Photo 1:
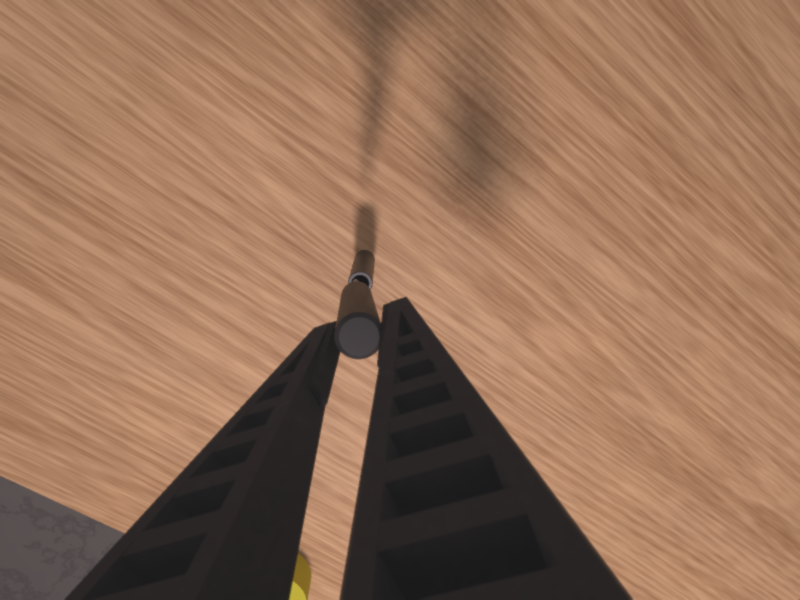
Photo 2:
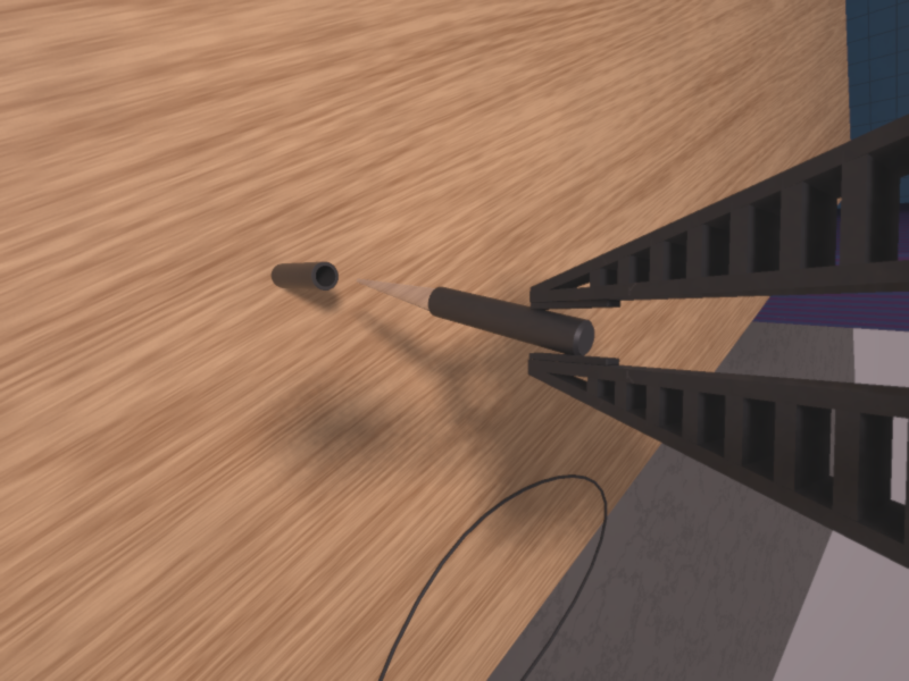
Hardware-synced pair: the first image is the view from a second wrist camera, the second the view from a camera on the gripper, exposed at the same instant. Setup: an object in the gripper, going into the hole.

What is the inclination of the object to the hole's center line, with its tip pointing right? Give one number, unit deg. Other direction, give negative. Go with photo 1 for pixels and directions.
-2
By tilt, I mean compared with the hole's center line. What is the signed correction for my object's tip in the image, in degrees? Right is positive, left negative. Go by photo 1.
2°
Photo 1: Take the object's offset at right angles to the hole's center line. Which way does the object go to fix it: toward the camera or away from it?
Away from the camera, 6.0 mm.
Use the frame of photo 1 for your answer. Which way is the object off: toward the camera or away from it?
Toward the camera, 6.0 mm.
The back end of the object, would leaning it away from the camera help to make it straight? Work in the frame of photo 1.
Yes
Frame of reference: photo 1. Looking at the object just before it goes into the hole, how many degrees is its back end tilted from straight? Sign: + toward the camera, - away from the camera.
+11°
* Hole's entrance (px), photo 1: [360, 283]
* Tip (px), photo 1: [355, 280]
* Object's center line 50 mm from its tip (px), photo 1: [356, 298]
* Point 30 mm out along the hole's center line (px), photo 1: [356, 304]
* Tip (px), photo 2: [358, 280]
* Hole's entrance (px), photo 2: [325, 276]
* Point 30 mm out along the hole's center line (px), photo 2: [360, 276]
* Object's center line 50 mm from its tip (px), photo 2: [446, 303]
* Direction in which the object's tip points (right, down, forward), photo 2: [-0.73, -0.22, 0.65]
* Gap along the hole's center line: 16.5 mm
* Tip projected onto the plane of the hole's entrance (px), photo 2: [339, 280]
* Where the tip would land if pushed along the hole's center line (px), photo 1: [357, 270]
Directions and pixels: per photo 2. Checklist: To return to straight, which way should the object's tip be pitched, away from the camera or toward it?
The tip should be pitched 7° away from the camera.
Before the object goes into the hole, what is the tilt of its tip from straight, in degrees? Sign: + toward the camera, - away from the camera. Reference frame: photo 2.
+7°
